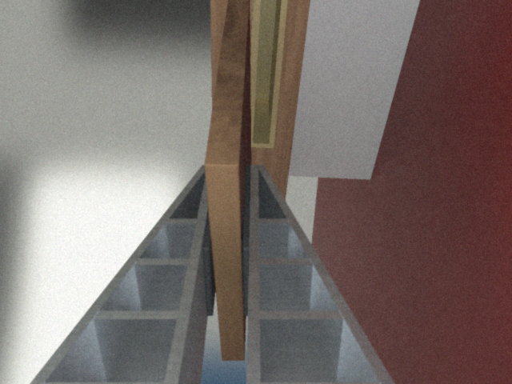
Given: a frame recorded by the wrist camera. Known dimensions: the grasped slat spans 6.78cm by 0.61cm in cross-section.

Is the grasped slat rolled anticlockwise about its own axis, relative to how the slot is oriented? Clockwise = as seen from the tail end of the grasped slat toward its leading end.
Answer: Yes
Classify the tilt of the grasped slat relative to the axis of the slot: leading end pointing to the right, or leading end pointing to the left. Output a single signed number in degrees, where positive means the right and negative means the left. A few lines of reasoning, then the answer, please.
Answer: Leading end at [241, 89]
50 mm back along its center line: [235, 185]
If it were straight, that would be at [236, 189]
The difference has a component of 0.8 px to the left
At about 3.68 px/mm, that's 0.8 / 3.68 = 0.2 mm
Its tail end leans asin(0.2 / 50) = 0° that way
So: 0
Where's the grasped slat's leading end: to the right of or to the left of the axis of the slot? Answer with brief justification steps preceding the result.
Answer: Leading end at [241, 89], slot at [266, 69]
Gap along the axis ≈ 12.8 mm
Pushed straight in, it lands at [243, 69]
Its miss has a component of 23.2 px to the left
Scale that way ≈ 2.77 px/mm
Offset = 23.2 / 2.77 = 8.4 mm
So: Left
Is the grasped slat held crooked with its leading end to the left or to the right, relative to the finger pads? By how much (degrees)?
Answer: Right, 1°
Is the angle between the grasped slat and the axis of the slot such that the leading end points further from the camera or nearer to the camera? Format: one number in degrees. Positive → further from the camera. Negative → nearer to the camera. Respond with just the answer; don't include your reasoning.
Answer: +1
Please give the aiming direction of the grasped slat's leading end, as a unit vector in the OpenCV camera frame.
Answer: [0.02, -0.67, 0.74]
